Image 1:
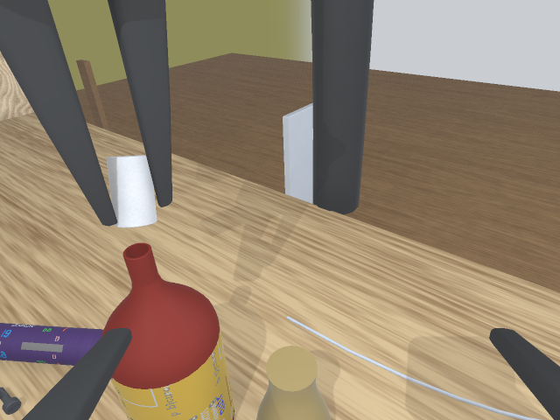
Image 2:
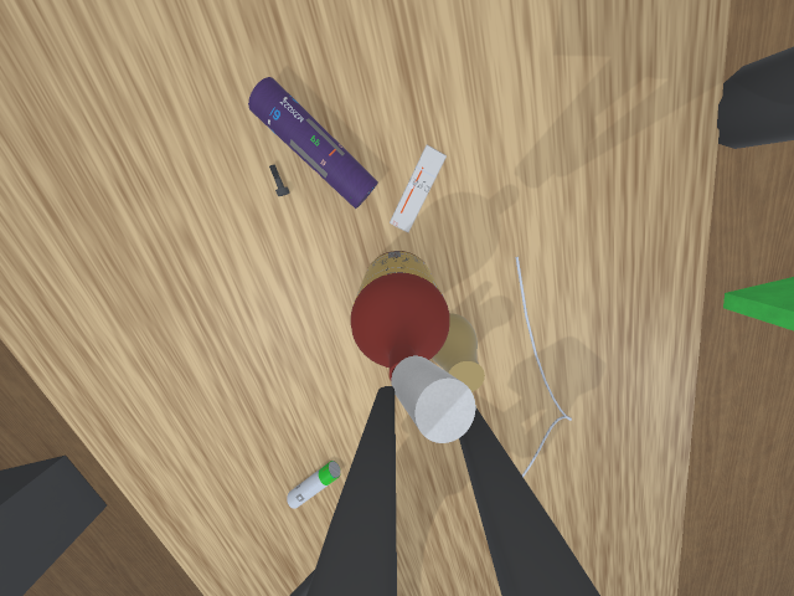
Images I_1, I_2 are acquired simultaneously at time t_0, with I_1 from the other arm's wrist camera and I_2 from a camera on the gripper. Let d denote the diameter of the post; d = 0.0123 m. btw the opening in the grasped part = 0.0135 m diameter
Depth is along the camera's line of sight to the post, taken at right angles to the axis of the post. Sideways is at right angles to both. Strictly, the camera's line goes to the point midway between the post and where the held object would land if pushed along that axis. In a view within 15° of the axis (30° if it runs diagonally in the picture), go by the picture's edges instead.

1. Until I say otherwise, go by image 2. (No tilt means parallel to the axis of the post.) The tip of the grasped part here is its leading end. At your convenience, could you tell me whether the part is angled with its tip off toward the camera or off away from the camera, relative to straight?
Away
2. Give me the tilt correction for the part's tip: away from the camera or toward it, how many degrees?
Toward the camera, 16.7°
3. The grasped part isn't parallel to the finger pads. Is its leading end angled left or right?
Left
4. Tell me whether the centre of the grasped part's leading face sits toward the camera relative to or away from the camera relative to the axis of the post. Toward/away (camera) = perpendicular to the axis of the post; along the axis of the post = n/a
Toward
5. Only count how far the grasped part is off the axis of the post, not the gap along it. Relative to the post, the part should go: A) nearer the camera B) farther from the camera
B
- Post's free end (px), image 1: [137, 250]
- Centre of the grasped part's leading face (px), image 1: [135, 223]
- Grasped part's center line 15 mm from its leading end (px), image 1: [132, 190]
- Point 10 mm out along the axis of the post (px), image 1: [131, 232]
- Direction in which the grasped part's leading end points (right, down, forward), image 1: [0.04, 0.98, 0.18]
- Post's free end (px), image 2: [403, 374]
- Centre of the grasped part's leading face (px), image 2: [414, 379]
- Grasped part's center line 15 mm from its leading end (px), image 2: [427, 392]
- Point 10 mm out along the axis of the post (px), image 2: [404, 389]
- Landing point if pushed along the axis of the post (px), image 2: [412, 364]
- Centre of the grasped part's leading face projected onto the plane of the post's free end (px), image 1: [141, 242]
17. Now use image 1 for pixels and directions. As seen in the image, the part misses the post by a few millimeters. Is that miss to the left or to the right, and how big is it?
To the right, 2.8 mm
